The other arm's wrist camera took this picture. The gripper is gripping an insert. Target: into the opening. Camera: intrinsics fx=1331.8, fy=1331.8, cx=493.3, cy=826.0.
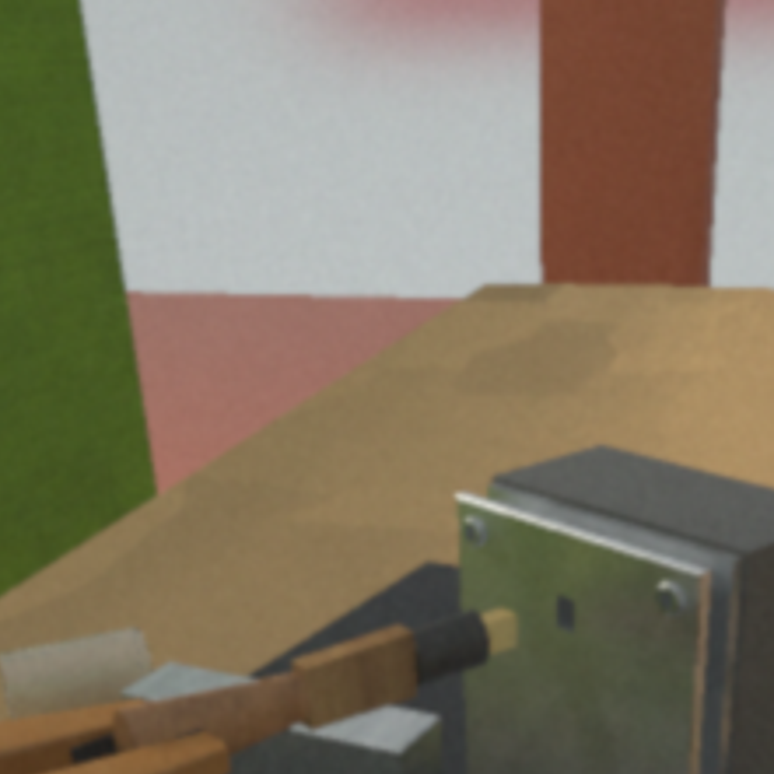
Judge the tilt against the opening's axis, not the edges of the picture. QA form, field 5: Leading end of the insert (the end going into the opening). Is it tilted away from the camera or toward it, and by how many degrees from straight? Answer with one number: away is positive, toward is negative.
-2°

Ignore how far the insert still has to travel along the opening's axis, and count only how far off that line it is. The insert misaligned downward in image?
No

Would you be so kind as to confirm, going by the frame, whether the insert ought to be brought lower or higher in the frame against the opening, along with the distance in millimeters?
Lower, 1.5 mm

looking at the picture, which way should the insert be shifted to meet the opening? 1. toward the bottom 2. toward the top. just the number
1

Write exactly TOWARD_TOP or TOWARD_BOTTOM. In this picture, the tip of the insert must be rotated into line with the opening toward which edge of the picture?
TOWARD_TOP

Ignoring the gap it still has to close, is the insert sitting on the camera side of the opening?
No
